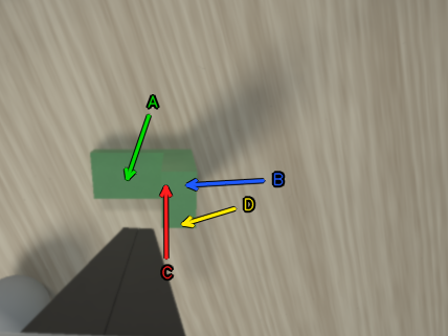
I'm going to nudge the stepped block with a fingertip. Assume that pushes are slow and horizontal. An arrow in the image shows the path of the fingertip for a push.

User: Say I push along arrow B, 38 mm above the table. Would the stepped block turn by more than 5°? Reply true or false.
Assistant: false

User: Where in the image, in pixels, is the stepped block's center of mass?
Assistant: (160, 180)

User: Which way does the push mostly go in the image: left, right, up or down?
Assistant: left

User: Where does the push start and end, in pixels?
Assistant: From (263, 180) to (187, 185)
